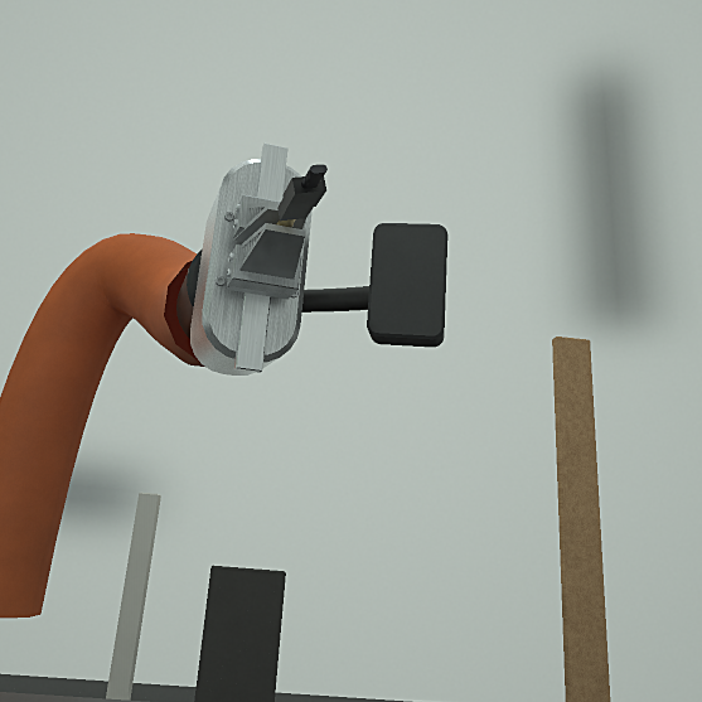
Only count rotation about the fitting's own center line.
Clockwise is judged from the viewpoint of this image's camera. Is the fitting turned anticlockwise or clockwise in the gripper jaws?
anticlockwise

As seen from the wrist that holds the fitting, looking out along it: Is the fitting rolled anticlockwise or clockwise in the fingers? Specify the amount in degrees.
clockwise, 17°

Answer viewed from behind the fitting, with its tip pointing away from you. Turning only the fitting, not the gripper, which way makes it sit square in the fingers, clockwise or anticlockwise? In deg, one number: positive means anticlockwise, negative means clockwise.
+17

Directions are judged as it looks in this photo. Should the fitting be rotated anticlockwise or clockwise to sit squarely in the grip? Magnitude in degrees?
clockwise, 17°

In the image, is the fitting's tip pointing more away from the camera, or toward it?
toward
